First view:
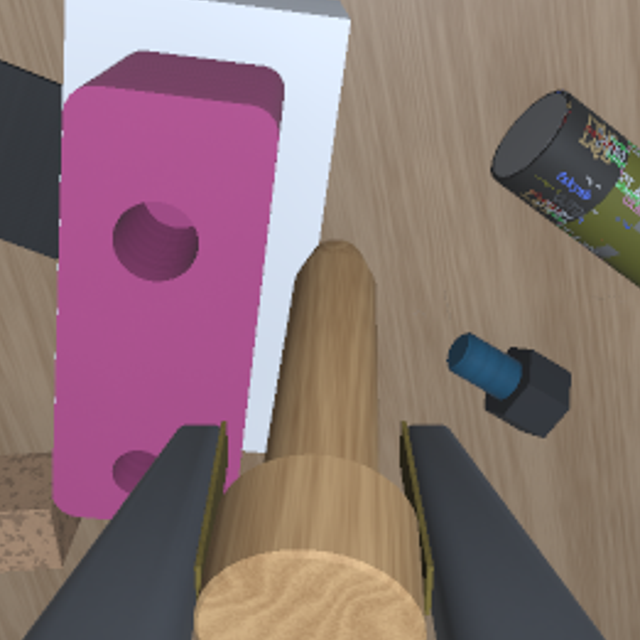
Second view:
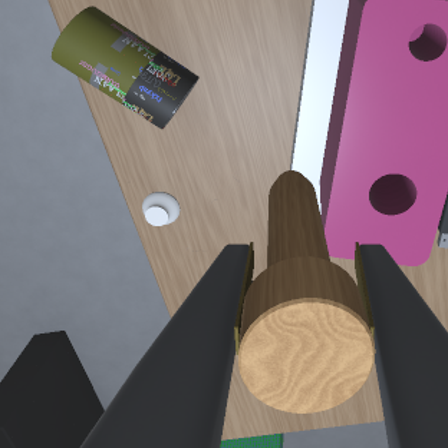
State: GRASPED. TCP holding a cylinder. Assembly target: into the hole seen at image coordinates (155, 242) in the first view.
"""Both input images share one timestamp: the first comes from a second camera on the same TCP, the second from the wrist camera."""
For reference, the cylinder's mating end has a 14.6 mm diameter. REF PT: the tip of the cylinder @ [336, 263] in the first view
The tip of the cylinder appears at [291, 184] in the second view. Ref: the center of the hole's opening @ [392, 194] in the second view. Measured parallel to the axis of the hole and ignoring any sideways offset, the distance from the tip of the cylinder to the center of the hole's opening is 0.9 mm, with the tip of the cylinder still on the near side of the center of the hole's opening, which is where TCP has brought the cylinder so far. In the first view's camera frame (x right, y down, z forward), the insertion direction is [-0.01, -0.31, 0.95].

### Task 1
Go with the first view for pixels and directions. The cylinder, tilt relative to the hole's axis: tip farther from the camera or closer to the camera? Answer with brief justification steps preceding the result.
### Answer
Tip at [336, 263]
50 mm back along its center line: [321, 466]
If it were straight, that would be at [353, 429]
The difference has a component of 44.0 px farther from the camera
At about 6.85 px/mm, that's 44.0 / 6.85 = 6.4 mm
Its back end leans asin(6.4 / 50) = 7° that way, so its tip points closer to the camera
Answer: Closer
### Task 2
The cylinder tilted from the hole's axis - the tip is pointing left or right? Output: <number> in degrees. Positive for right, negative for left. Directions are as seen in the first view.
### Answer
3
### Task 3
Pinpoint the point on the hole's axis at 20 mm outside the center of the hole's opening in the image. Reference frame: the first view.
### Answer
[132, 290]
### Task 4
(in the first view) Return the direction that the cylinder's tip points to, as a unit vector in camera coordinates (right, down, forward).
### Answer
[0.07, -0.42, 0.91]
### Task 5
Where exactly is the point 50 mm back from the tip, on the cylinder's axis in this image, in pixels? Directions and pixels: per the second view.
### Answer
[300, 278]
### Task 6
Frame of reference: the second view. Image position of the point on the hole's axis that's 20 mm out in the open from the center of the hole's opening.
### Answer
[404, 231]
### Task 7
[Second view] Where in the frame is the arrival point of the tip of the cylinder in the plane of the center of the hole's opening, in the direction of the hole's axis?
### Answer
[291, 183]
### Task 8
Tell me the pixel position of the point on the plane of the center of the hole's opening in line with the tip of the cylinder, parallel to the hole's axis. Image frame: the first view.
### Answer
[336, 261]
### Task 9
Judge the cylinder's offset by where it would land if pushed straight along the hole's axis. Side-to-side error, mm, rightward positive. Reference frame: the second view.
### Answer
-32.7 mm
